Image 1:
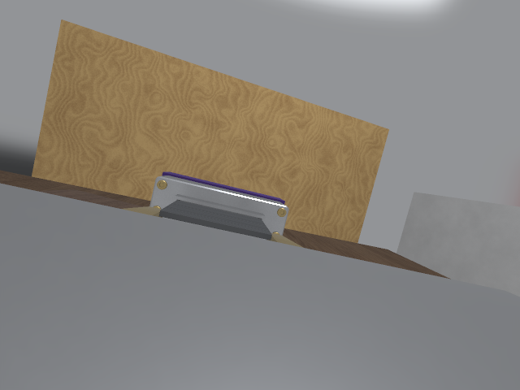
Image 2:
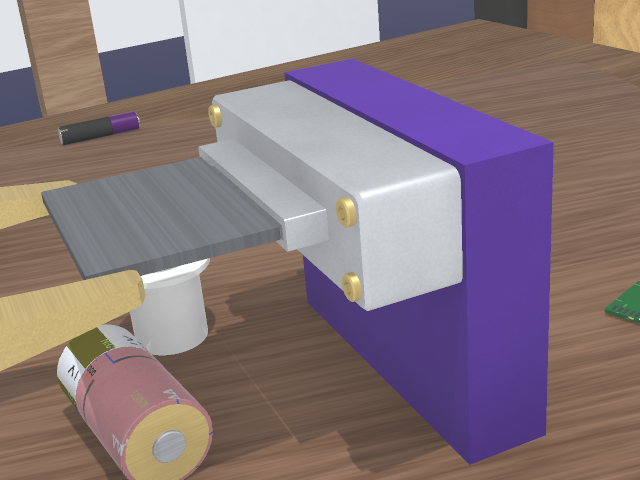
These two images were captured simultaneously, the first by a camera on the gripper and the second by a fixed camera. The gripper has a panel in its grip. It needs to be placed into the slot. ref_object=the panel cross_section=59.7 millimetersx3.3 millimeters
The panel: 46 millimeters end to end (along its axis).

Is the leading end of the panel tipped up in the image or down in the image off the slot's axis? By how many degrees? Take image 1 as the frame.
0 deg
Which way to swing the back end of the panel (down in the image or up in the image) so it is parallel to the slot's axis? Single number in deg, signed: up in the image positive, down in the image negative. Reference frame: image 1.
0
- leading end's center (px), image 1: (219, 212)
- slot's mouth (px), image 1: (219, 212)
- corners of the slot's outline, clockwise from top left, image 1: (176, 199), (262, 218), (260, 224), (175, 205)
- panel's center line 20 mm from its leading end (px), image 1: (218, 217)
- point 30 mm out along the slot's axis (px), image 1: (218, 220)
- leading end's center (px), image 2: (237, 194)
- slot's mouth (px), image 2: (238, 193)
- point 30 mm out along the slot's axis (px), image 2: (127, 220)
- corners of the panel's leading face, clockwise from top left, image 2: (201, 156), (279, 226), (280, 239), (202, 167)
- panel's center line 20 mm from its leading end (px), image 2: (164, 211)
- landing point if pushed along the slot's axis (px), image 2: (238, 193)
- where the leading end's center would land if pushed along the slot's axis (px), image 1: (219, 212)
